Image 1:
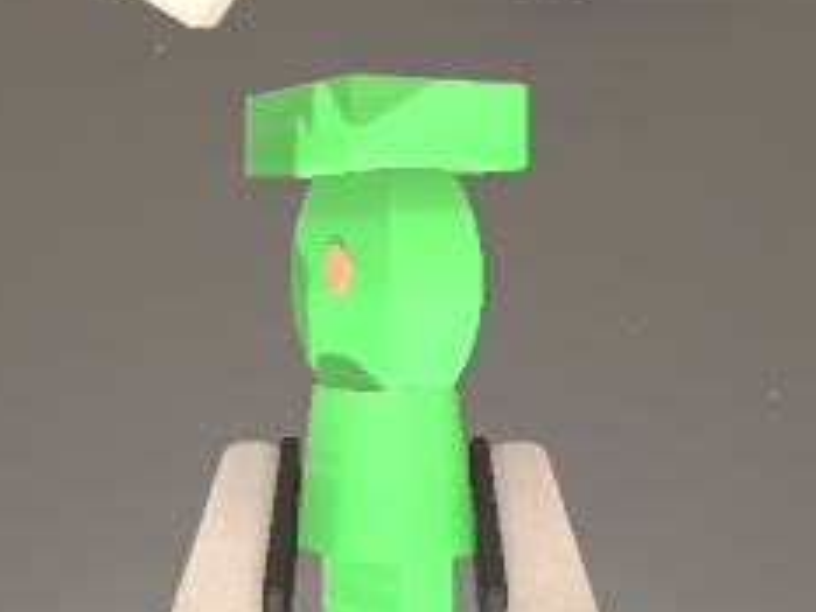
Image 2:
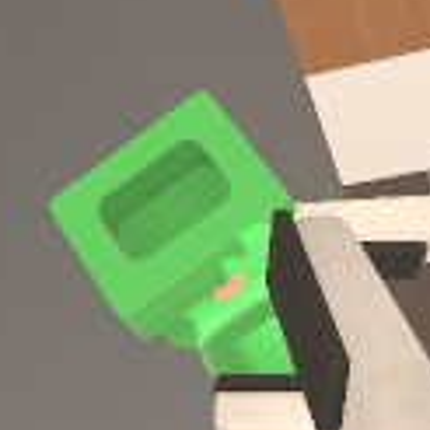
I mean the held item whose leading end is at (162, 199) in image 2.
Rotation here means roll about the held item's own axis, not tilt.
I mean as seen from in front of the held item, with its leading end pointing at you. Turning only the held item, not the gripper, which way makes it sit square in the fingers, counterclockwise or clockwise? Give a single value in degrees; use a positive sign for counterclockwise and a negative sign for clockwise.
-30
